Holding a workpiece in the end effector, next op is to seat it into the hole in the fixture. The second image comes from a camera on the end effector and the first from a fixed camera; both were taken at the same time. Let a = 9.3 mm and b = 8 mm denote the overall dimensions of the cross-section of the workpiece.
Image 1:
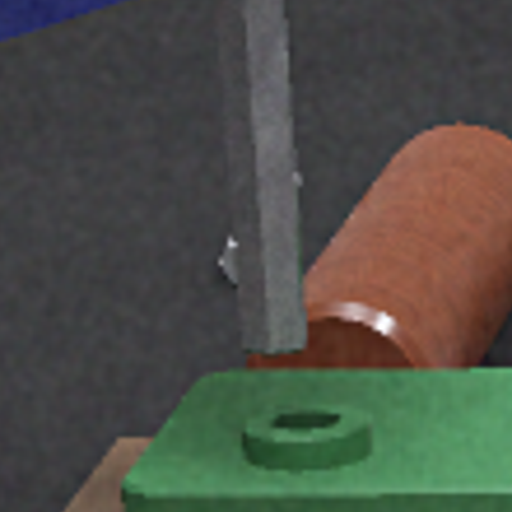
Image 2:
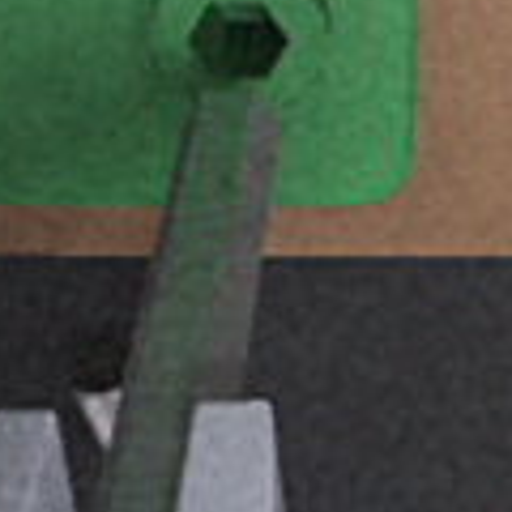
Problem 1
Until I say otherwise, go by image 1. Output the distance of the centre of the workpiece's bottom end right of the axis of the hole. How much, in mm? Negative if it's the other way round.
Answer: -3.3
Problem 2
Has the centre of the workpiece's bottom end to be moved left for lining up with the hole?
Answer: no
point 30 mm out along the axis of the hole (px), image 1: (289, 189)
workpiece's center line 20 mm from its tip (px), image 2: (207, 254)
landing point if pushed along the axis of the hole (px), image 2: (242, 69)
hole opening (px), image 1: (306, 420)
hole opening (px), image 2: (238, 40)
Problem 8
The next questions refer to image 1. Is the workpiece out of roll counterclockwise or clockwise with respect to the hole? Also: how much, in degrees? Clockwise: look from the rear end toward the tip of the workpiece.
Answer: 3 degrees counterclockwise
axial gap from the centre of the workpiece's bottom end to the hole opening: 9.7 mm
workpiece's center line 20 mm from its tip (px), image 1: (263, 193)
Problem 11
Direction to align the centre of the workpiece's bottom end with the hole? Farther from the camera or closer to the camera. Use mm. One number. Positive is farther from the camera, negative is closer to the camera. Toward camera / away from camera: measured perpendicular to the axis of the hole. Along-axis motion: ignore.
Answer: -0.4
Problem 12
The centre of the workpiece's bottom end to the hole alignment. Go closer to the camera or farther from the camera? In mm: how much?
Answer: 0.4 mm closer
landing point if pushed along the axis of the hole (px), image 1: (281, 421)
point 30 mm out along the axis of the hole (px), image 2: (201, 225)
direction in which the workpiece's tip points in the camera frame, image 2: [-0.03, -0.49, 0.87]
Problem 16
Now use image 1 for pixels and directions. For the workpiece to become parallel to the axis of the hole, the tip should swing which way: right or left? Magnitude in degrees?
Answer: 0 degrees
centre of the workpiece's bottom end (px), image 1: (275, 348)
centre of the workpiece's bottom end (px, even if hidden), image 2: (232, 124)
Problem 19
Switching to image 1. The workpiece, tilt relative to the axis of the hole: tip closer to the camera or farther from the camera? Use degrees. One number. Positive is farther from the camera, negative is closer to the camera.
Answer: 0
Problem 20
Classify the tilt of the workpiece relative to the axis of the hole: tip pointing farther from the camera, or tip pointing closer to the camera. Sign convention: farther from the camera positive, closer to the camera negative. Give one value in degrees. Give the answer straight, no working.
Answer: 0
